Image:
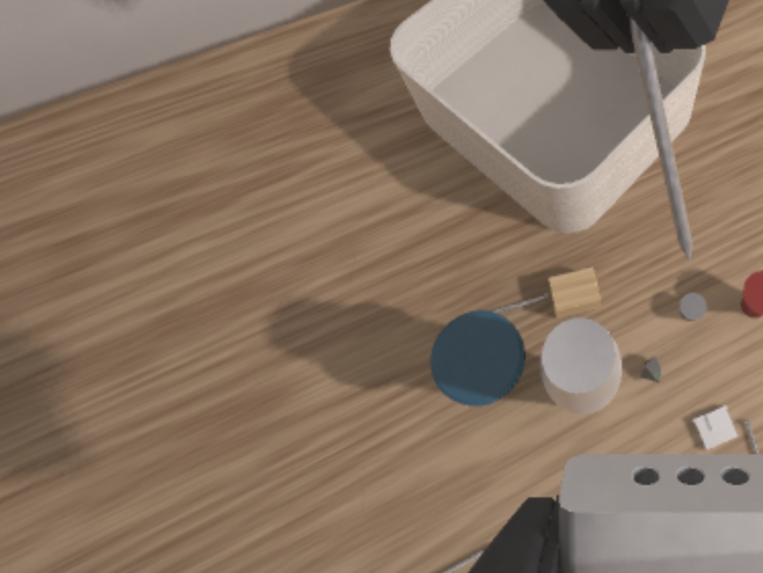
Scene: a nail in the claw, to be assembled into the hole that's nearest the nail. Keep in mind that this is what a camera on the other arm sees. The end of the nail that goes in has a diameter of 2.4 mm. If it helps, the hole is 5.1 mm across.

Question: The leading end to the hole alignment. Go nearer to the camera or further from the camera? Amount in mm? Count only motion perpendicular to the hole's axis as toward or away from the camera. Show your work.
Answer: Leading end at (689, 260), hole at (690, 475)
Gap along the axis ≈ 43.0 mm
Pushed straight in, it lands at (686, 484)
Its miss has a component of 9.7 px nearer to the camera
Scale that way ≈ 3.47 px/mm
Offset = 9.7 / 3.47 = 2.8 mm
So: 2.8 mm further
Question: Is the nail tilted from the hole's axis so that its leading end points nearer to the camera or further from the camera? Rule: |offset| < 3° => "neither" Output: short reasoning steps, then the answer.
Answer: If it were straight, the nail would be seen about 73° from end-on
It's seen about 56° from end-on
Its tail end leans 73 - 56 = 17° nearer to the camera, so its leading end points further from the camera
So: Further
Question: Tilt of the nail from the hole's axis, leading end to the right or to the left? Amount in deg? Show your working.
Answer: Leading end at (689, 260)
30 mm back along its center line: (654, 100)
If it were straight, that would be at (691, 86)
The difference has a component of 35.2 px to the left
At about 6.27 px/mm, that's 35.2 / 6.27 = 5.6 mm
Its tail end leans asin(5.6 / 30) = 11° that way, so its leading end points to the right
So: 11° right
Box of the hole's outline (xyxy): [677, 466, 703, 483]
